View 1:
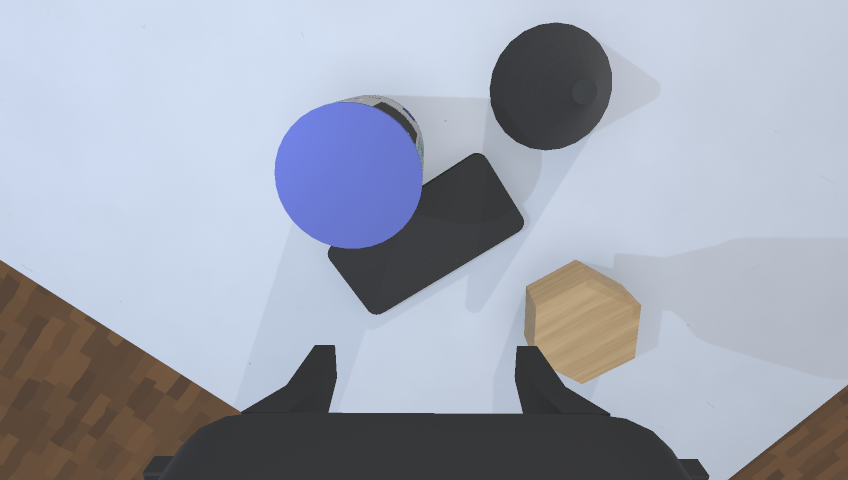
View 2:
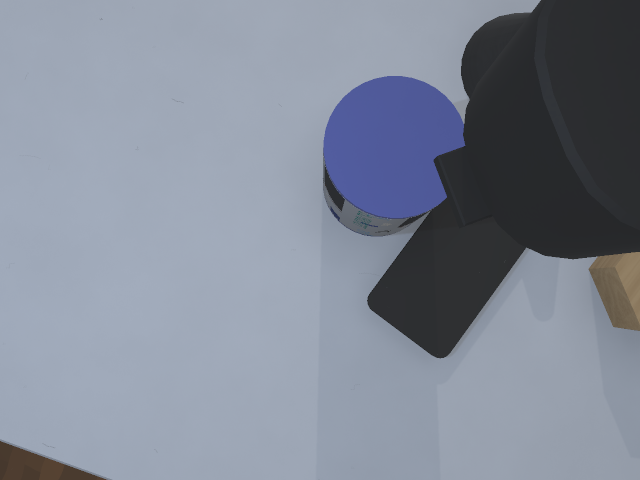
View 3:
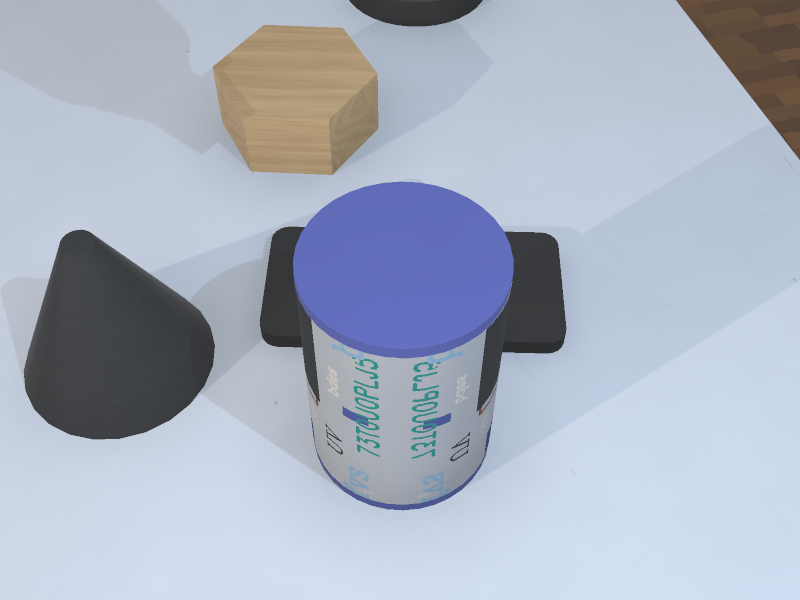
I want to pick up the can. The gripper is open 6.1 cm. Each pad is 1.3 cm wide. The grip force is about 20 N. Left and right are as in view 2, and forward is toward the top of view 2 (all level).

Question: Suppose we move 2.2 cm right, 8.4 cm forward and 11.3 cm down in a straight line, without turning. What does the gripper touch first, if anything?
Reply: Nothing
